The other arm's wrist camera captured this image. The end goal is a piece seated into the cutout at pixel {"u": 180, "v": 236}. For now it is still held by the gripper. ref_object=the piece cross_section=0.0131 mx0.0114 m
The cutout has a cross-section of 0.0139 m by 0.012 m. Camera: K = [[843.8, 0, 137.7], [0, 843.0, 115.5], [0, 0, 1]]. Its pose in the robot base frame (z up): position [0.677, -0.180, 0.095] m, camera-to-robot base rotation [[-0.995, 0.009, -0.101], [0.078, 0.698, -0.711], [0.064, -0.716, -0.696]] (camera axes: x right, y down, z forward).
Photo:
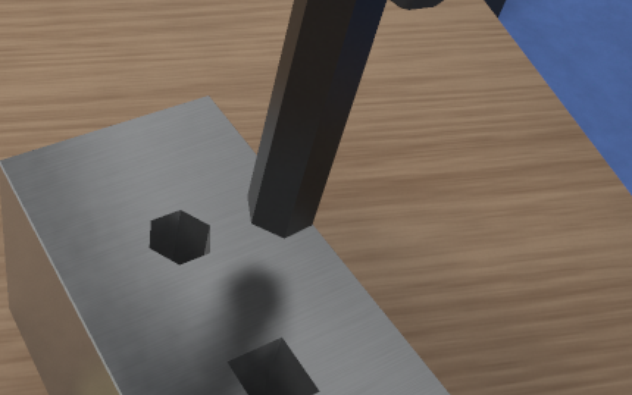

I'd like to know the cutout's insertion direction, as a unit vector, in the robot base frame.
[0.00, 0.00, -1.00]
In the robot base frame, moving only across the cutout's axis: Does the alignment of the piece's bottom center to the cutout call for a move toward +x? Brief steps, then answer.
Move to the right ≈ -17.5 mm, along [-0.95, 0.32, 0.00]
Move further from the camera ≈ -1.1 mm, along [-0.32, -0.95, 0.00]
x: -17.5 × -0.95 + -1.1 × -0.32 = 17.0 mm
So: yes
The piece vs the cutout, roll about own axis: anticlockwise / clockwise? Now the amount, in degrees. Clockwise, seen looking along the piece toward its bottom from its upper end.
4° anticlockwise
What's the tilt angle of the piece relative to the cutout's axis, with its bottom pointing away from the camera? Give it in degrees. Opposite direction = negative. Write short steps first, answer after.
Bottom at (279, 210)
30 mm back along its center line: (312, 92)
If it were straight, that would be at (312, 92)
The difference has a component of 0.0 px nearer to the camera
At about 4.02 px/mm, that's 0.0 / 4.02 = 0.0 mm
Its upper end leans asin(0.0 / 30) = 0° that way
So: 0
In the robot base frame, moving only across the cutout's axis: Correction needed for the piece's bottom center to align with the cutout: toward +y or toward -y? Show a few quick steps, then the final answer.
Move to the right ≈ -17.5 mm, along [-0.95, 0.32, 0.00]
Move further from the camera ≈ -1.1 mm, along [-0.32, -0.95, 0.00]
y: -17.5 × 0.32 + -1.1 × -0.95 = -4.6 mm
So: -y
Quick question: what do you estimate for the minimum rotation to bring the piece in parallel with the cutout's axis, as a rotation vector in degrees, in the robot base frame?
[0, 0, 0]
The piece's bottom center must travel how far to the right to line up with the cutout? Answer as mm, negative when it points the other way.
-17.5
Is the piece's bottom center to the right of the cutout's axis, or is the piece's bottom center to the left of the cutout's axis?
right
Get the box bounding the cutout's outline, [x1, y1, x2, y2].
[149, 211, 210, 263]
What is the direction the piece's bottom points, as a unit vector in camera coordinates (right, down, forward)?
[-0.06, 0.72, 0.70]
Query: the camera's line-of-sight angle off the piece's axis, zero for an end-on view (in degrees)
41
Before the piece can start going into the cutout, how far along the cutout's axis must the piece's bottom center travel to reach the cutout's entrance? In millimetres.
13.1 mm
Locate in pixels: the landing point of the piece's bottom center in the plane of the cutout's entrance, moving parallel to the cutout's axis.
(267, 252)
